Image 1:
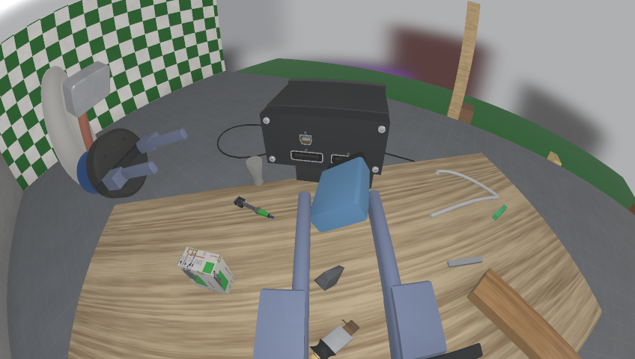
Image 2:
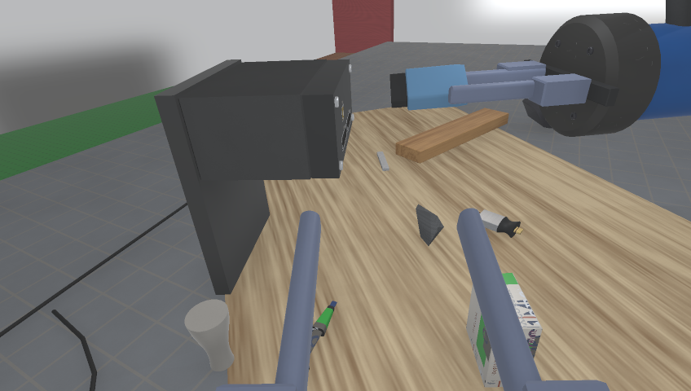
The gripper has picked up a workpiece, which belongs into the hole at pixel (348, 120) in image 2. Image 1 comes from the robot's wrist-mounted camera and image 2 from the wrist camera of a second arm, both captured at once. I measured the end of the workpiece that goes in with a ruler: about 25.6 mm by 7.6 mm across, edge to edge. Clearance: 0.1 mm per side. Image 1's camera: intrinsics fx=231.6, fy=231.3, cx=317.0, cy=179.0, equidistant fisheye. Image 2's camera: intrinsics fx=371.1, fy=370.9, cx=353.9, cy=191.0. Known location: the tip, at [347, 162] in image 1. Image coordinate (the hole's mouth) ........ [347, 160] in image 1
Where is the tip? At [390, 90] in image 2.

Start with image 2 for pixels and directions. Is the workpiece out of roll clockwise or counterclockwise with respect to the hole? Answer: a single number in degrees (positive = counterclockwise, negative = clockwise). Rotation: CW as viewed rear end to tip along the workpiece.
32
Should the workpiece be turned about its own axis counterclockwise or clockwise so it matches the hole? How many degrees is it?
32 degrees clockwise
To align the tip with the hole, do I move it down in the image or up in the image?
Down
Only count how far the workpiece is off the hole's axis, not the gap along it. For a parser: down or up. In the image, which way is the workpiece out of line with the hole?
up
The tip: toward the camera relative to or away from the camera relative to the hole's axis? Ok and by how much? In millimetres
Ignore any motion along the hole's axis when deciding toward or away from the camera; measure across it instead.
5 mm toward
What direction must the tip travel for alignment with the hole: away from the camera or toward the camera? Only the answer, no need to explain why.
Away
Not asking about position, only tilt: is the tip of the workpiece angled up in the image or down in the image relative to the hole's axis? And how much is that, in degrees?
3 degrees down
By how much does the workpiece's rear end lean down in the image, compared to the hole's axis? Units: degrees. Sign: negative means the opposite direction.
-3
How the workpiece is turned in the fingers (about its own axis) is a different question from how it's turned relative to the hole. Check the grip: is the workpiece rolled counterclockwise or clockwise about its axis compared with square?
Counterclockwise
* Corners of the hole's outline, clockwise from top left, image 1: [331, 154], [364, 158], [363, 166], [331, 162]
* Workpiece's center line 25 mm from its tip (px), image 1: [343, 186]
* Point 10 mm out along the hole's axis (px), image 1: [346, 168]
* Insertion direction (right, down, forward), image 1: [0.19, -0.64, 0.74]
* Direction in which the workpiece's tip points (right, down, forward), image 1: [0.19, -0.59, 0.78]
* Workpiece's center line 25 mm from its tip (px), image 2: [427, 87]
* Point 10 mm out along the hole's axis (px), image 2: [362, 119]
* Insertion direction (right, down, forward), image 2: [-1.00, 0.00, 0.08]
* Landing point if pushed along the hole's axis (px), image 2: [347, 92]
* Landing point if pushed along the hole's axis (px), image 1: [350, 139]
